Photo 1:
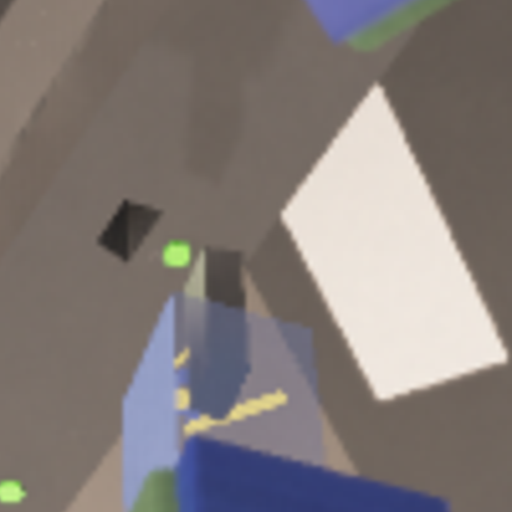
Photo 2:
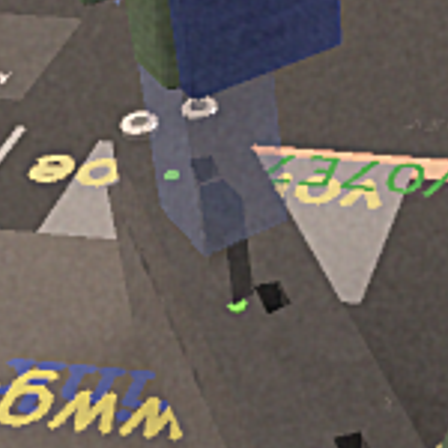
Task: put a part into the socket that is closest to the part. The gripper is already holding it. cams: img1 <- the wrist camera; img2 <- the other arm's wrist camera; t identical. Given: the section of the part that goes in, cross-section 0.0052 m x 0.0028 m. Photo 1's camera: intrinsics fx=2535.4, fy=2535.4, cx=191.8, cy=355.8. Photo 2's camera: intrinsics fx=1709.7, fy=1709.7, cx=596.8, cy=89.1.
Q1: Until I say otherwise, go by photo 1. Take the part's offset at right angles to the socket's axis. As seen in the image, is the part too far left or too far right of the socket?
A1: Too far right
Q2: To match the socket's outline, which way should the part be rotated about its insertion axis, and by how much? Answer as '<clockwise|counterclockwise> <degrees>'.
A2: clockwise 11
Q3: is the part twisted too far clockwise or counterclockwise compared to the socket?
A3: counterclockwise
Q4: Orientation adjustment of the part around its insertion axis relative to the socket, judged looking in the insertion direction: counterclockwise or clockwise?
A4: clockwise
